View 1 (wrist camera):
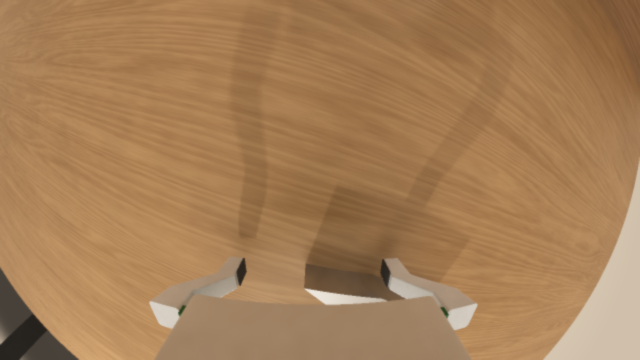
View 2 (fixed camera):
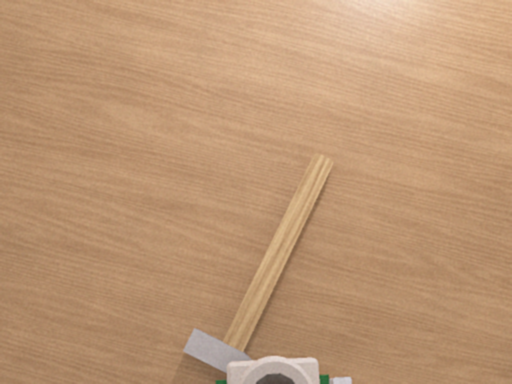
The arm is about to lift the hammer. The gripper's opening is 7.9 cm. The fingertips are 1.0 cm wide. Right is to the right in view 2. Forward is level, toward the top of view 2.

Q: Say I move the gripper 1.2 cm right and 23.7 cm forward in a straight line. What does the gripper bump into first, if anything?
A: The hammer
